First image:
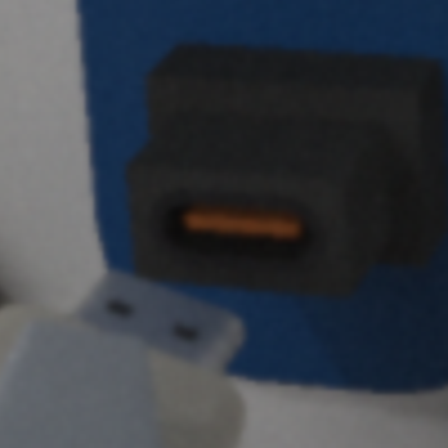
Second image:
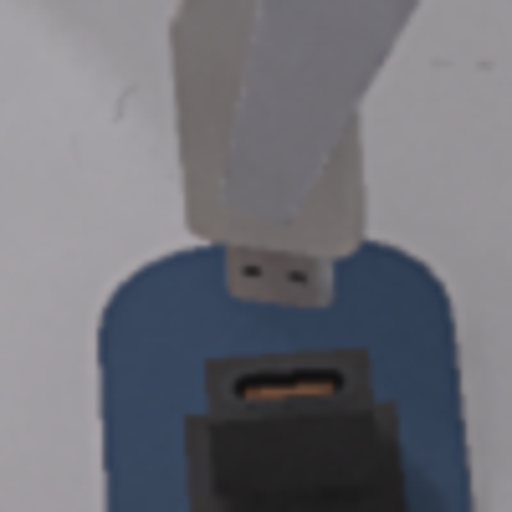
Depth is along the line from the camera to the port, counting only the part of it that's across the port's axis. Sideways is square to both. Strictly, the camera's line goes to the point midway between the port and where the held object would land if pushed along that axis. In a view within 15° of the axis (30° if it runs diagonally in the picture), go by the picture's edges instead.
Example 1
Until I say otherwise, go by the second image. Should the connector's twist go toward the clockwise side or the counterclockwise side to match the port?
counterclockwise
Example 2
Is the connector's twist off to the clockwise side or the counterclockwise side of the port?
clockwise
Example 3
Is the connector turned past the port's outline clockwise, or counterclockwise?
clockwise
